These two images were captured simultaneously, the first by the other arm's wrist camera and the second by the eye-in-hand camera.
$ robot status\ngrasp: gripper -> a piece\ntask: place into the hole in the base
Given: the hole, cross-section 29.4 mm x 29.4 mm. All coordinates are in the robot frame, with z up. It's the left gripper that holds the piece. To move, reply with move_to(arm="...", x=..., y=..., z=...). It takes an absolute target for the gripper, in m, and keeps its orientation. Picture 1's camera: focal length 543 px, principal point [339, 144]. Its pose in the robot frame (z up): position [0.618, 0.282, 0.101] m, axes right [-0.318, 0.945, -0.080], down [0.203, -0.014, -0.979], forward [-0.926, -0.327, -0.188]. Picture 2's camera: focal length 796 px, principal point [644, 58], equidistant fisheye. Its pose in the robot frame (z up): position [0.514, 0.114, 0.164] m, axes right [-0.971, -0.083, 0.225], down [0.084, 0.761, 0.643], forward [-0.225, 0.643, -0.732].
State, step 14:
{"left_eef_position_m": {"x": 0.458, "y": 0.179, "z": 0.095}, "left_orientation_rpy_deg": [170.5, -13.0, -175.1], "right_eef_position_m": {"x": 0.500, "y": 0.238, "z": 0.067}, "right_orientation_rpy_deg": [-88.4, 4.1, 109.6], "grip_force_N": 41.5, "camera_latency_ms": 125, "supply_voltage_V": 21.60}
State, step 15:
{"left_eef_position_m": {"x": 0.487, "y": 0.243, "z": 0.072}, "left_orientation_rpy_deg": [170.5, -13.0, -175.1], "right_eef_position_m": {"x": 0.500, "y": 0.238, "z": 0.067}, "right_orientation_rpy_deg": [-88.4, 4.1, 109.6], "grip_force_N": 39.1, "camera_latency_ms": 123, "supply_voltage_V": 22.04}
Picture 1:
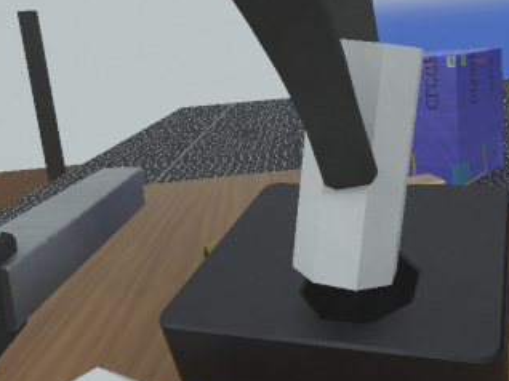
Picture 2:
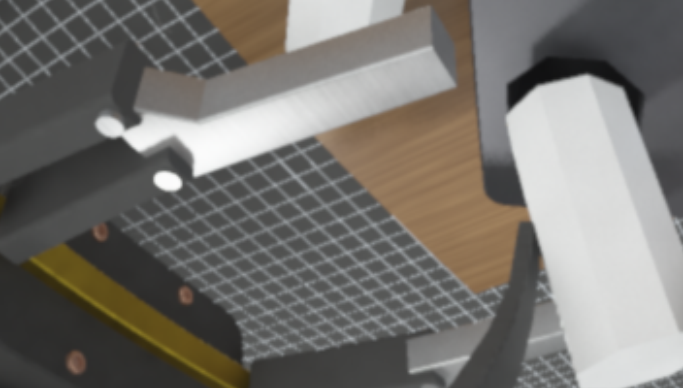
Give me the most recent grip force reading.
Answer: 39.1 N
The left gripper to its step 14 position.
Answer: move_to(arm="left", x=0.458, y=0.179, z=0.095)
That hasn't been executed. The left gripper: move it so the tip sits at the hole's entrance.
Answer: move_to(arm="left", x=0.484, y=0.246, z=0.067)
